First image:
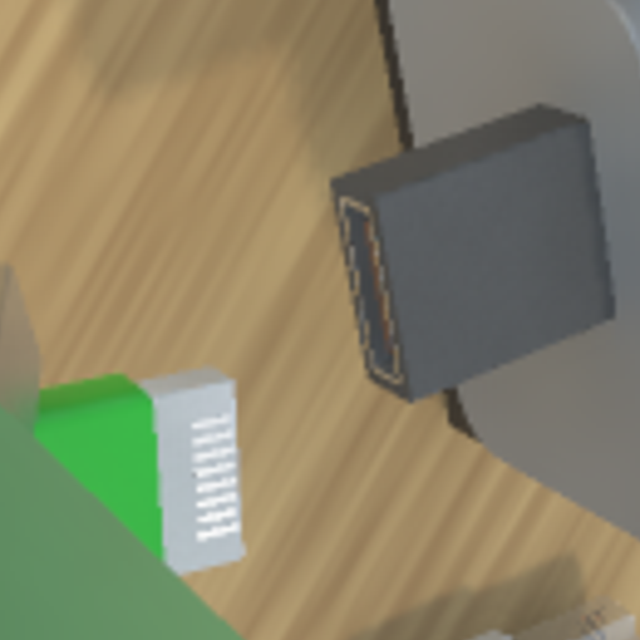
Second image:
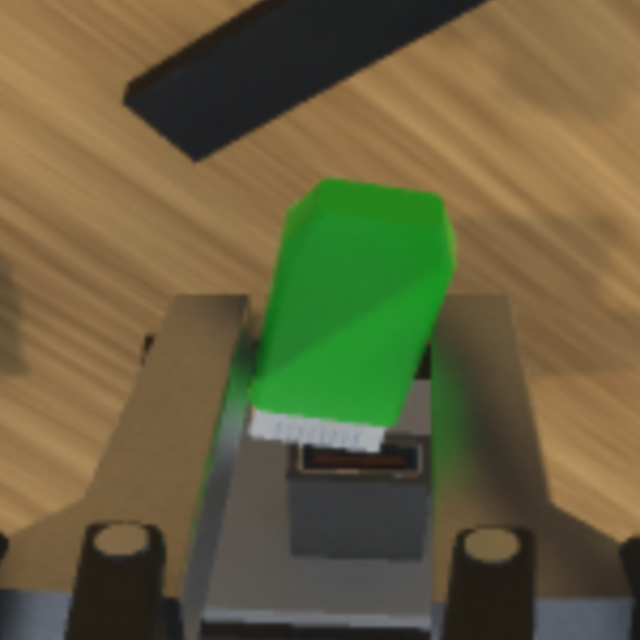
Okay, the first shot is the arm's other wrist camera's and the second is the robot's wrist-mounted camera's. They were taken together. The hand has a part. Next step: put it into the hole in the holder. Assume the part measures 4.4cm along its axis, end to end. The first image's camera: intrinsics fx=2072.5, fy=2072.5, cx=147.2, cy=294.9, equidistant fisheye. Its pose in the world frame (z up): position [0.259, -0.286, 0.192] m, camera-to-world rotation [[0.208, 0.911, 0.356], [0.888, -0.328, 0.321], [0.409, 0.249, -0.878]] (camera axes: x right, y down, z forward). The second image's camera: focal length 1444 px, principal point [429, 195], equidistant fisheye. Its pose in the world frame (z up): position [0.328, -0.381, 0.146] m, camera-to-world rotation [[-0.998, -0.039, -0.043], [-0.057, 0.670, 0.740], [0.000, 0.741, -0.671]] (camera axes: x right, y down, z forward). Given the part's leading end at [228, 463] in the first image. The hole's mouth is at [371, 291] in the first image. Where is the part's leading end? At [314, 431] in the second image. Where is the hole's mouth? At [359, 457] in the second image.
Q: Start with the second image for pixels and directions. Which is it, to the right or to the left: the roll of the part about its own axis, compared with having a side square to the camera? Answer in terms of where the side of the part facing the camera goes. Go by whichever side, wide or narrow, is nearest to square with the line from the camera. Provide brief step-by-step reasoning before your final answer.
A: Across its tip, its midline runs from [250, 423] to [378, 439]
Square to the camera, that would run from [252, 413] to [376, 449]
So it's rolled about 11° to the right
So: Right
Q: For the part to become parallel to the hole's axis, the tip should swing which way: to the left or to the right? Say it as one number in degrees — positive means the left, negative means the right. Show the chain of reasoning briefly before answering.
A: Tip at [314, 431]
30 mm back along its center line: [357, 284]
If it were straight, that would be at [312, 280]
The difference has a component of 44.9 px to the right
At about 9.26 px/mm, that's 44.9 / 9.26 = 4.8 mm
Its tail end leans asin(4.8 / 30) = 9° that way, so its tip points to the left
So: -9
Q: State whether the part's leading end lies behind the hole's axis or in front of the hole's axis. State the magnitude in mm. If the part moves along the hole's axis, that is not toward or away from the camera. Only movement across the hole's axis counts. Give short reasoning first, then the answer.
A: The second image: tip at [314, 431], hole at [359, 457]
The first image: tip at [228, 463], hole at [371, 291]
Let g be the gap along the axis, d the offset away from the second image's camera, and s the offset to the right in the second image
s ≈ -6.0 mm
In the second image it looks 3.0 mm out along the axis: 0.53 g + 0.85 d + 0.02 s = 3.0
In the first image it looks 16.1 mm out along the axis: 0.91 g + 0.38 d - 0.16 s = 16.1
Solving: g = 20.4 mm, d = -9.1 mm
So: 9.1 mm in front
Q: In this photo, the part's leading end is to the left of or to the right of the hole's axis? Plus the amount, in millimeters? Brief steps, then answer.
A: Tip at [314, 431], hole at [359, 457]
Gap along the axis ≈ 20.4 mm
Pushed straight in, it lands at [315, 512]
Its miss has a component of 43.5 px to the left
Scale that way ≈ 7.27 px/mm
Offset = 43.5 / 7.27 = 6.0 mm
So: 6.0 mm left
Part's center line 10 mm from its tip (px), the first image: [117, 488]
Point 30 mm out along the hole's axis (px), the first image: [66, 409]
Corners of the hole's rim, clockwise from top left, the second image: [302, 441], [418, 445], [418, 472], [300, 468]
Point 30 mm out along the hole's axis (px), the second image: [364, 328]
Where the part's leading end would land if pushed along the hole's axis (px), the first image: [435, 378]
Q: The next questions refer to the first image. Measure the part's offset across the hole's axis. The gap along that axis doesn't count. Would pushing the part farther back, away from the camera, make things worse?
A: No
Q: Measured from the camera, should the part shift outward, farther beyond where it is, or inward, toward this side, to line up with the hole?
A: Outward
